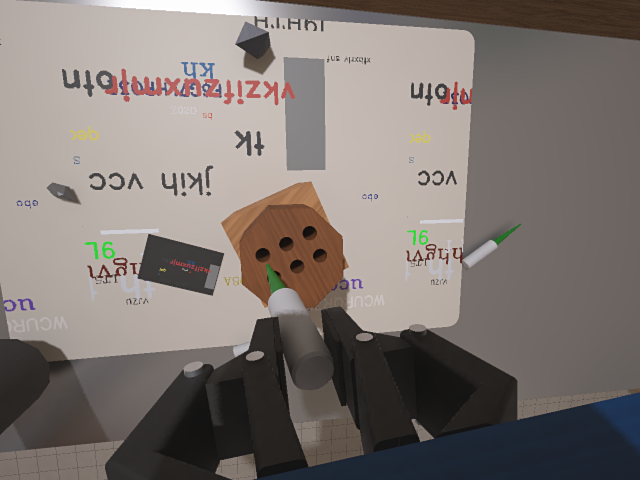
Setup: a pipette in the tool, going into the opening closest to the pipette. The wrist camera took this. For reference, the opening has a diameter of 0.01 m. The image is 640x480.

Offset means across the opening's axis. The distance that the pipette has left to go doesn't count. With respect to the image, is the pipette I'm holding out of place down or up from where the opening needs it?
up
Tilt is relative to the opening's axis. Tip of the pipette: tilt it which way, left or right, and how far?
8° to the right
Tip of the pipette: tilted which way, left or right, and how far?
8° to the left
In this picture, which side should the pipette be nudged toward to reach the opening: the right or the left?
It should be nudged toward the left.
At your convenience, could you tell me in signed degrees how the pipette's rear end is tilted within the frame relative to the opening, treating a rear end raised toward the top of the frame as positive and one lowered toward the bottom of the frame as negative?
-8°
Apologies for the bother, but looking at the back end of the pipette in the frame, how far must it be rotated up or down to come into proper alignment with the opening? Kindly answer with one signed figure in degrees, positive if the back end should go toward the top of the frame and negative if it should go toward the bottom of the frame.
+8°
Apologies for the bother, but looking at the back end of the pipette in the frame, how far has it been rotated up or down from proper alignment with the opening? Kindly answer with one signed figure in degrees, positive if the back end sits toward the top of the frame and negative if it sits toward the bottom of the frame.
-8°
